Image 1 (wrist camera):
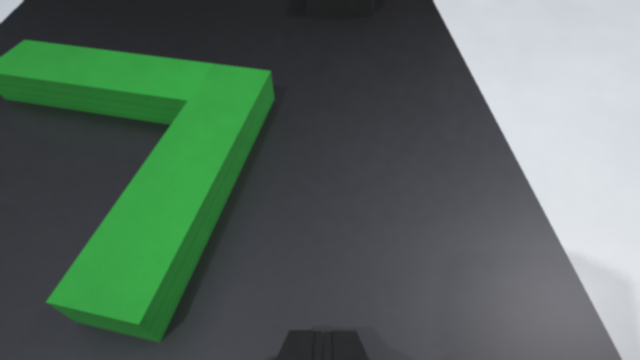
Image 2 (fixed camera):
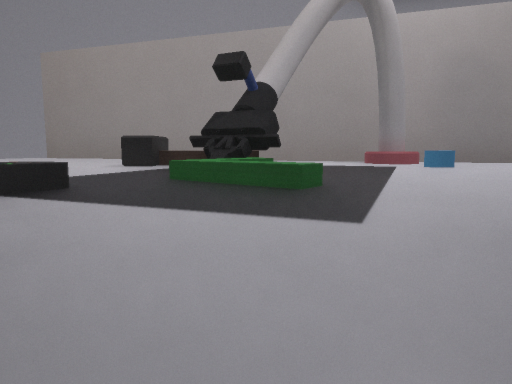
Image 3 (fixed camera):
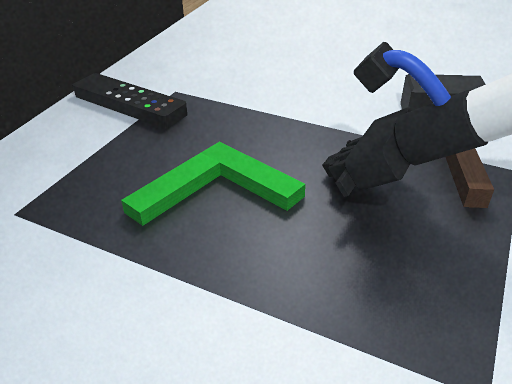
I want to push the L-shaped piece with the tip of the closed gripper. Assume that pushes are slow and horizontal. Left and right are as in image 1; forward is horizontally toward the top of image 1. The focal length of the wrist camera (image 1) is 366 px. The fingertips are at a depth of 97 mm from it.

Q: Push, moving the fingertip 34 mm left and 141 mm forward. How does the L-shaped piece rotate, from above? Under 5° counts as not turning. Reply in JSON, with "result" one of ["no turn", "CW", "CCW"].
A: {"result": "CCW"}

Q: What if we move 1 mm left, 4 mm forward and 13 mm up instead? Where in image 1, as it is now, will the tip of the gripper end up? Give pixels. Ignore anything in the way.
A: (319, 324)

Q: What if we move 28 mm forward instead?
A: (322, 259)
